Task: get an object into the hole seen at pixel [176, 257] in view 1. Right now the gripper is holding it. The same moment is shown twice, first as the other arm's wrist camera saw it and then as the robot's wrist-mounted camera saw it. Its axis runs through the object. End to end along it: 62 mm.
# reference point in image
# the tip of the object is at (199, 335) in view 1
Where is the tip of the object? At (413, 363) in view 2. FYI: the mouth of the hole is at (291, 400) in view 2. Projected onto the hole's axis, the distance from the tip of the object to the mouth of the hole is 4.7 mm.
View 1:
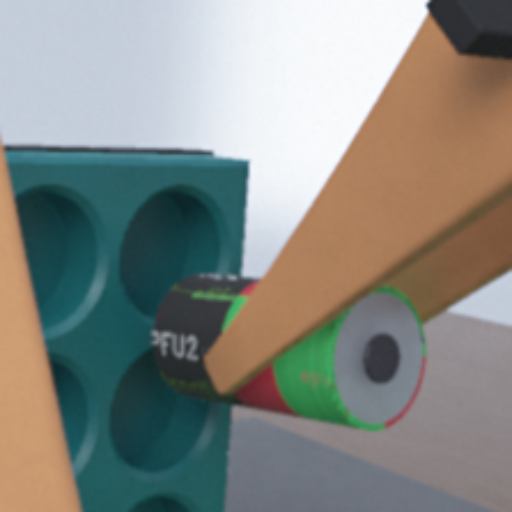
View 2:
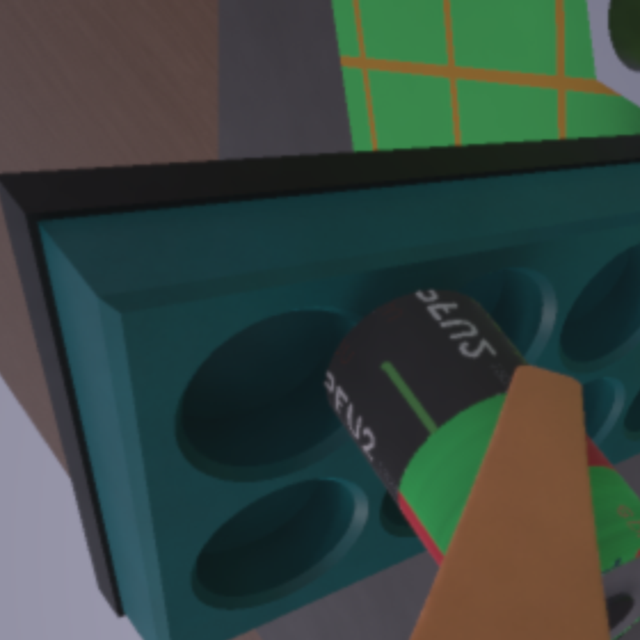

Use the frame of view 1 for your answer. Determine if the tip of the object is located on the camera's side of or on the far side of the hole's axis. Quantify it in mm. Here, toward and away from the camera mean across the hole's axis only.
Far side, 10.6 mm

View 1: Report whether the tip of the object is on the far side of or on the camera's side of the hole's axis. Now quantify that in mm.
Far side, 10.6 mm

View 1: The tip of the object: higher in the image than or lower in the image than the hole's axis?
Lower

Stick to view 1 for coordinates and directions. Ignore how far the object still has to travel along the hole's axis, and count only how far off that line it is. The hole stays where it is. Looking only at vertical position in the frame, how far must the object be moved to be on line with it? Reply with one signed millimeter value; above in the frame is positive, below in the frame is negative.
+18.6 mm

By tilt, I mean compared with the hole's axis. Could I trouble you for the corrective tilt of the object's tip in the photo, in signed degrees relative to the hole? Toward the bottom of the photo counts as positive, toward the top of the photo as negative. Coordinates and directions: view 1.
-6°

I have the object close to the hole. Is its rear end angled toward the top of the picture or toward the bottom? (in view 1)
Top
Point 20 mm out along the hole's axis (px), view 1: (227, 268)
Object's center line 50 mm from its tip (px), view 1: (342, 353)
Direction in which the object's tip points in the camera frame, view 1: [-0.56, -0.03, 0.83]
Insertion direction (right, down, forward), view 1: [-0.55, -0.13, 0.82]
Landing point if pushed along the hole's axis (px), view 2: (398, 347)
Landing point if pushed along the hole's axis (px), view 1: (188, 332)

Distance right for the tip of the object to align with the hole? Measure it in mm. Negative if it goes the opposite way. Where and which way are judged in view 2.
-20.4

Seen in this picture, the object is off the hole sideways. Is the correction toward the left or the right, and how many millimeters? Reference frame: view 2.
Toward the left, 20.4 mm
